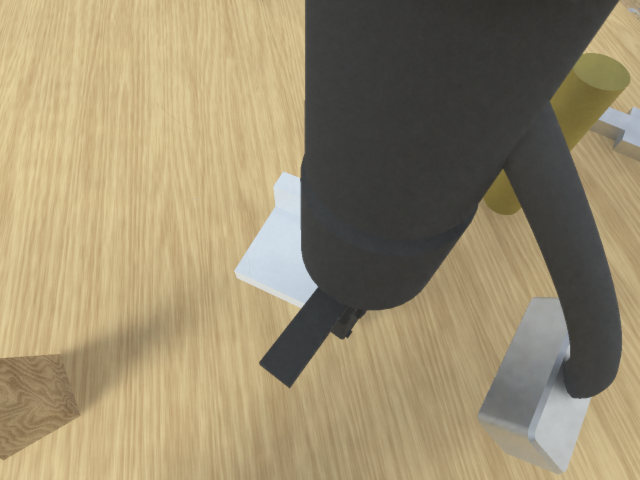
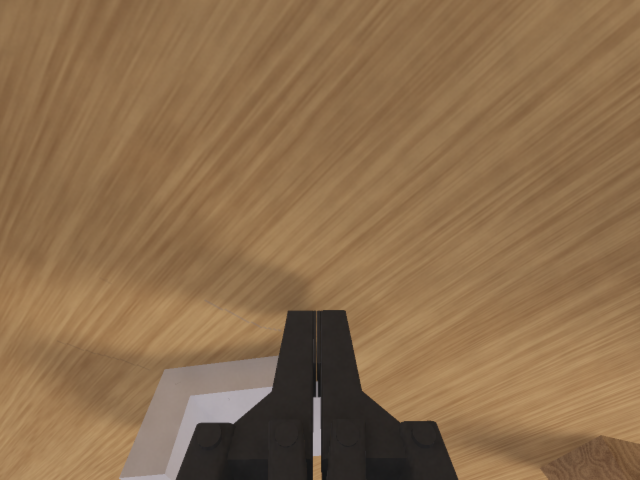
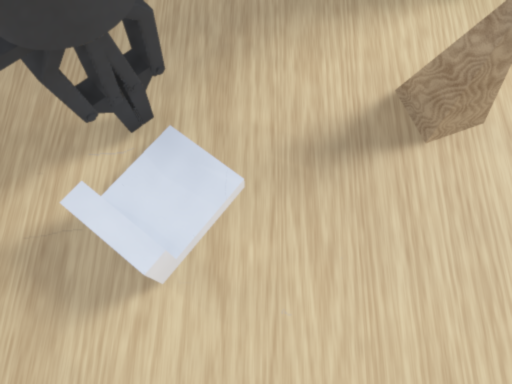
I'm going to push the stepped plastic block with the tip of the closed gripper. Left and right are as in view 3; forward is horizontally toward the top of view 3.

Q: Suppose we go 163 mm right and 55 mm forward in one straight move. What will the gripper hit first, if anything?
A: Nothing
